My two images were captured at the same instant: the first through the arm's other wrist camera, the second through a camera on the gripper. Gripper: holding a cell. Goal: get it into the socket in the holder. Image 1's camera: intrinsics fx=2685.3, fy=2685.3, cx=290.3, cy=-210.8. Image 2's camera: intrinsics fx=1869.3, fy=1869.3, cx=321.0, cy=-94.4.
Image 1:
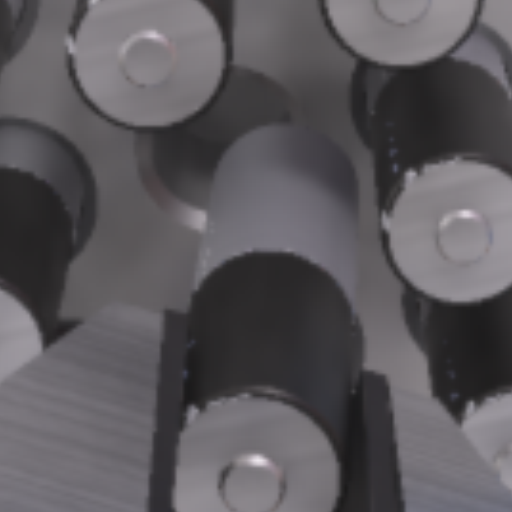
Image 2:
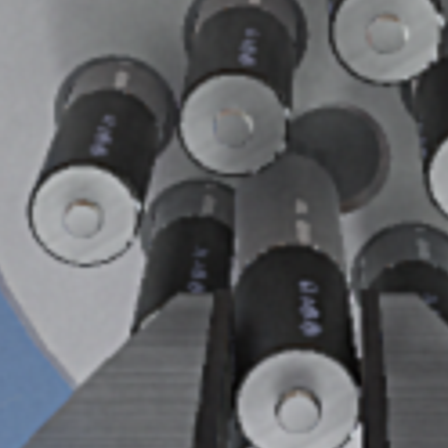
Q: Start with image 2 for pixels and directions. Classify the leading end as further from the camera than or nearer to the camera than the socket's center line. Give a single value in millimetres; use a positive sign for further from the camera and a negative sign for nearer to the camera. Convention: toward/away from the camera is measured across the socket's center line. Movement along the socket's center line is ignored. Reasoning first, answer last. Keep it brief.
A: Image 2: leading end at (286, 200), socket at (329, 158)
Image 1: leading end at (286, 192), socket at (223, 149)
Let g be the gap along the axis, d the offset away from image 2's camera, and s the offset to the right in image 2
s ≈ -4.4 mm
In image 2 it looks 4.2 mm out along the axis: 0.36 g + 0.93 d + 0.03 s = 4.2
In image 1 it looks 2.7 mm out along the axis: 0.33 g - 0.91 d - 0.26 s = 2.7
Solving: g = 8.5 mm, d = 1.4 mm
So: 1.4
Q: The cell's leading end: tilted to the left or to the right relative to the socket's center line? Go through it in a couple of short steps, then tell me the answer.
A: Leading end at (286, 200)
30 mm back along its center line: (293, 329)
If it were straight, that would be at (279, 335)
The difference has a component of 13.8 px to the right
At about 11.58 px/mm, that's 13.8 / 11.58 = 1.2 mm
Its back end leans asin(1.2 / 30) = 2° that way, so its leading end points to the left
So: left
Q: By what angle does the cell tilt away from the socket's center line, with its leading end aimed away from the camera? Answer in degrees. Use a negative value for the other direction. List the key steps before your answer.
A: If it were straight, the cell would be seen about 22° from end-on
It's seen about 21° from end-on
Its back end leans 22 - 21 = 1° nearer to the camera, so its leading end points further from the camera
So: 1
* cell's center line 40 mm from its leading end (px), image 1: (256, 445)
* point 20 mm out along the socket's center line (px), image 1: (217, 250)
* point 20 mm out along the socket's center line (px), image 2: (330, 234)
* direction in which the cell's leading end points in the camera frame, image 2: [-0.04, -0.22, 0.98]
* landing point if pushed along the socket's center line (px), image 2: (287, 170)
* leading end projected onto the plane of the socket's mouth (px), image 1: (285, 151)
